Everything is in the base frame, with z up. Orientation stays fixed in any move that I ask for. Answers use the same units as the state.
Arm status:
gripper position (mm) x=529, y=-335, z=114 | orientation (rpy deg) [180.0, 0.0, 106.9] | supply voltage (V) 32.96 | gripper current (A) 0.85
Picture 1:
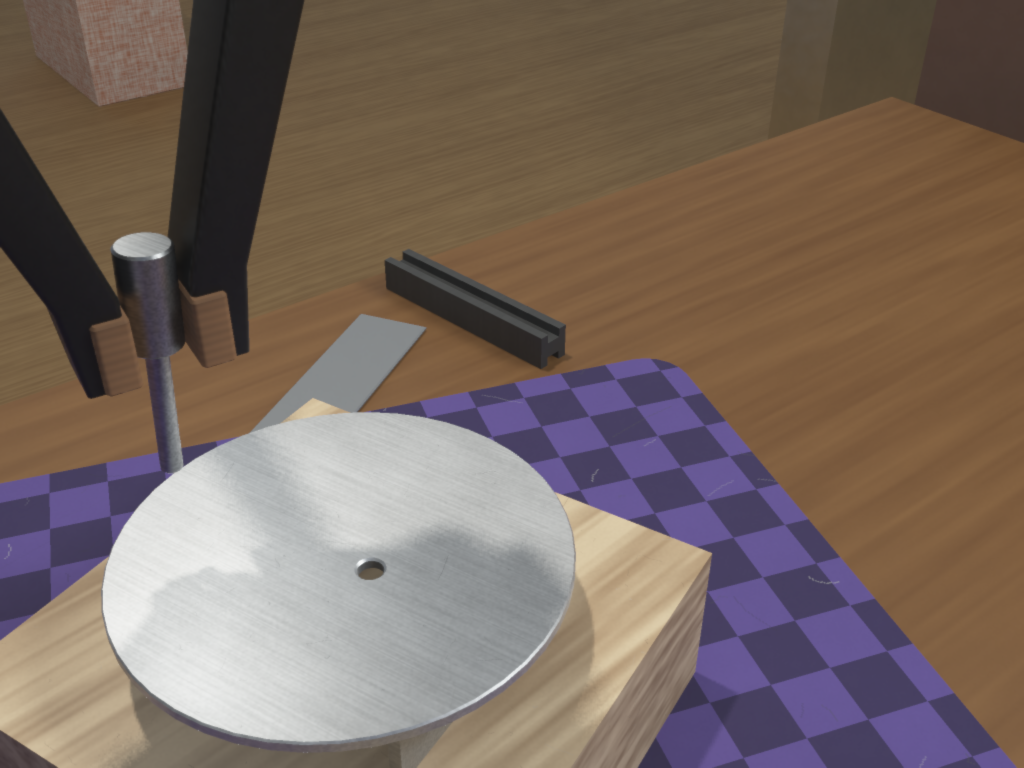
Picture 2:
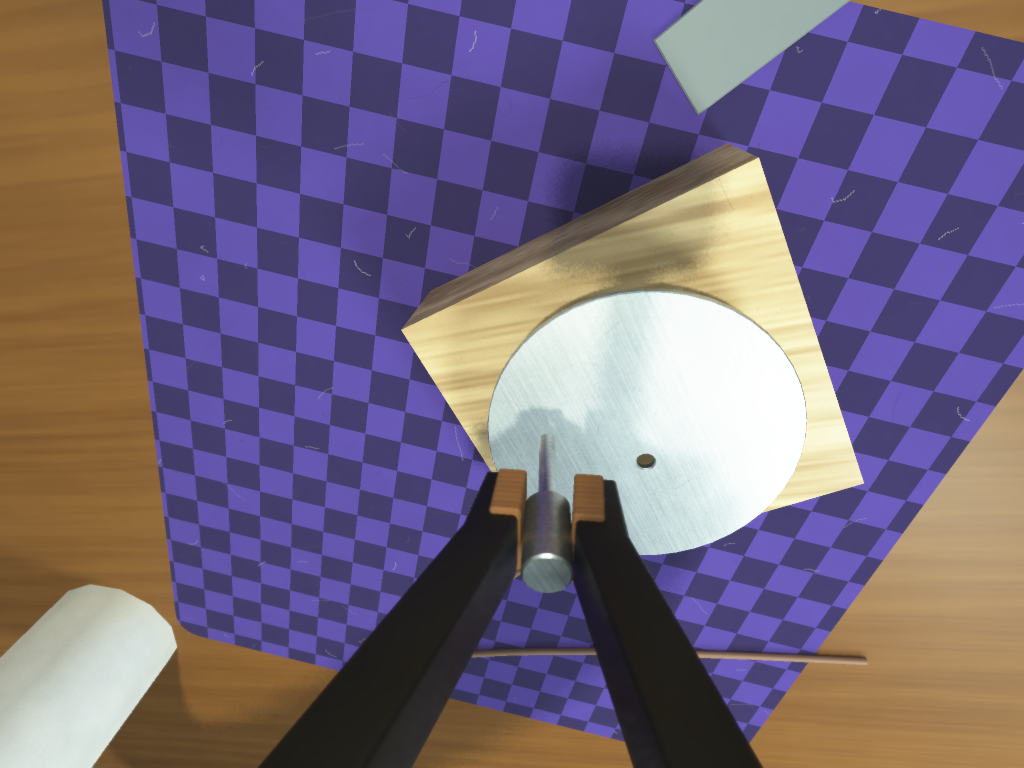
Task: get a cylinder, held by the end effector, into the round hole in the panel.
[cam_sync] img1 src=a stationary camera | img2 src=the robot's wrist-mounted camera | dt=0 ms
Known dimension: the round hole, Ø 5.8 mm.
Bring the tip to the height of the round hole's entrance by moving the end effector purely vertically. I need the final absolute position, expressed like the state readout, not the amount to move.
x=529, y=-335, z=89
